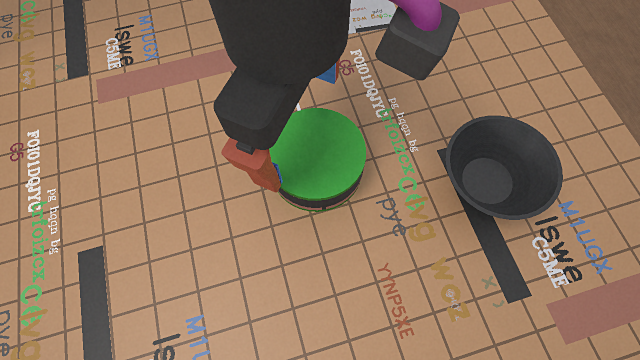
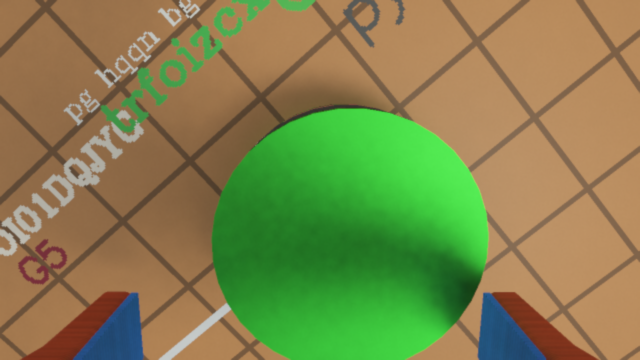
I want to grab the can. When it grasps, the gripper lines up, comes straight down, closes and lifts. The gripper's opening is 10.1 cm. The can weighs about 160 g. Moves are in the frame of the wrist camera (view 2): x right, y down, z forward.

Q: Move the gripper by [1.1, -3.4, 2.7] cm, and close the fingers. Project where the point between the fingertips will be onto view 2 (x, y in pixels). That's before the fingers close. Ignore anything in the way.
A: [343, 206]

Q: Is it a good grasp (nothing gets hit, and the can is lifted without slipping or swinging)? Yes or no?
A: Yes

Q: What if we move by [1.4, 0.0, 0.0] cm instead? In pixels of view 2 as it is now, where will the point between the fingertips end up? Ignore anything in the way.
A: [357, 325]
